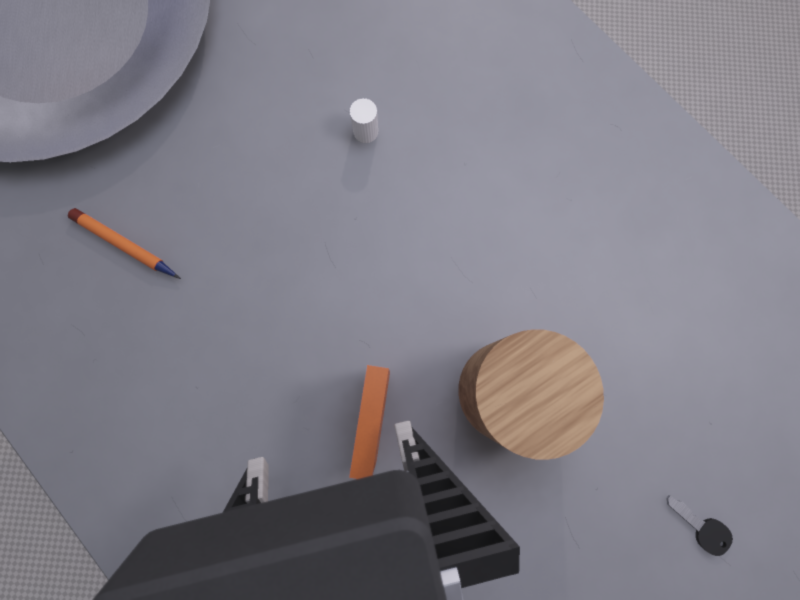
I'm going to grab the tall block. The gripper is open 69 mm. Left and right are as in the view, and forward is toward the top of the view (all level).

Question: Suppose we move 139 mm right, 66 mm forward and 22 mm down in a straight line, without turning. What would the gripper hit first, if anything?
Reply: The cylinder
